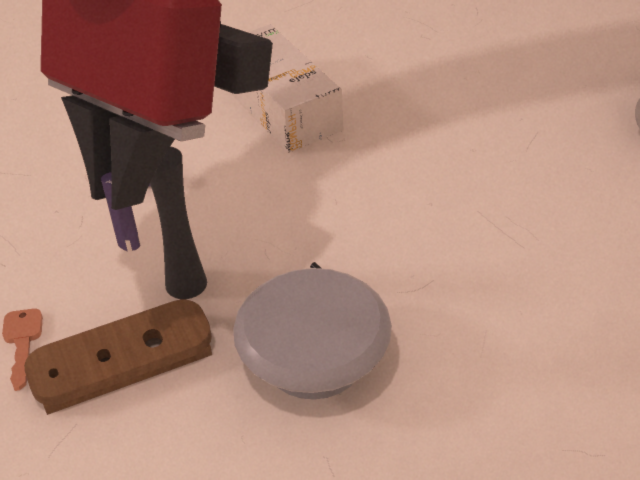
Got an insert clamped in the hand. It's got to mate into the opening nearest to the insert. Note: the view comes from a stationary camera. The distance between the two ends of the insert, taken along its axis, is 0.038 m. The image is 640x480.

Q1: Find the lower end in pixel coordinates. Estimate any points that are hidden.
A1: (129, 244)
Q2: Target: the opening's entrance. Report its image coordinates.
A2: (152, 338)
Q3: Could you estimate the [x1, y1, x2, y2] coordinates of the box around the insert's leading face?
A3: [117, 238, 140, 251]
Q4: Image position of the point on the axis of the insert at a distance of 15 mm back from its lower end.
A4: (122, 219)
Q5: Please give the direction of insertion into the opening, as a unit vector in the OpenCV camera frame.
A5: [0.04, 0.72, 0.69]
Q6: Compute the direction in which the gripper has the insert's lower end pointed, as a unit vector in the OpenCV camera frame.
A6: [0.08, 0.79, 0.60]
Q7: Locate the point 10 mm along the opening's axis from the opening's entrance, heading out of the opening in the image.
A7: (149, 325)
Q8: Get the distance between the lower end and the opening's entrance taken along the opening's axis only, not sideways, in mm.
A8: 69.1
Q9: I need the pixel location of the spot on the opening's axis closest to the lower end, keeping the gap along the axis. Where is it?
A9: (130, 242)
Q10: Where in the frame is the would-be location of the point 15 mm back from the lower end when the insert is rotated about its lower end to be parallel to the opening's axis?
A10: (123, 221)
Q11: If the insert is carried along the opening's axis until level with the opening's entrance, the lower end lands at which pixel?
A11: (151, 340)
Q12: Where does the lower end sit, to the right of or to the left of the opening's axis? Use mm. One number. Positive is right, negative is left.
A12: -0.7
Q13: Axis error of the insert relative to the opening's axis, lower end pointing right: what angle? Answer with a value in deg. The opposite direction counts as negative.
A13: 0.3
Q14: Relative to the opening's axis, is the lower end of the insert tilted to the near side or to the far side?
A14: near side
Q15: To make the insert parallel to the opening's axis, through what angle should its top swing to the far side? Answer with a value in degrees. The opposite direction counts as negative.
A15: -7.0
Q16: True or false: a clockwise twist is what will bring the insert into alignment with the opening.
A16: True
